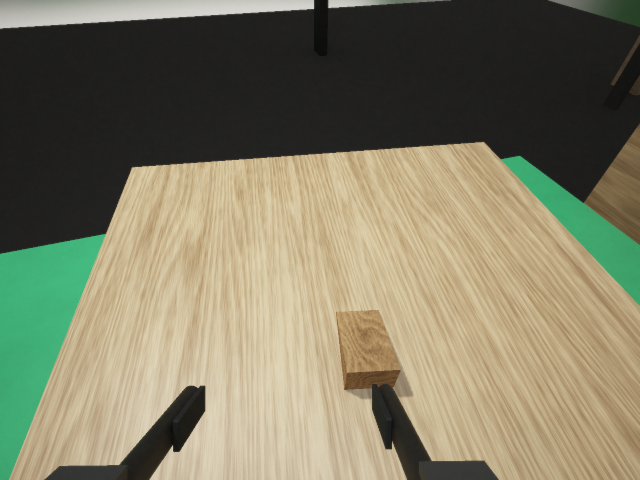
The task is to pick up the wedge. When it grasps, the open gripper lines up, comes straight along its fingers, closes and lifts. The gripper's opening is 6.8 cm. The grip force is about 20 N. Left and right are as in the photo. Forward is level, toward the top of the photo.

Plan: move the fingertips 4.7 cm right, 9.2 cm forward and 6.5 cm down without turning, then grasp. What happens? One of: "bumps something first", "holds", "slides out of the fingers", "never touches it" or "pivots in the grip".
never touches it

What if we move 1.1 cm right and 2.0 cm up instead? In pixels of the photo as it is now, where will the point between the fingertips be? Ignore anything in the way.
(315, 376)
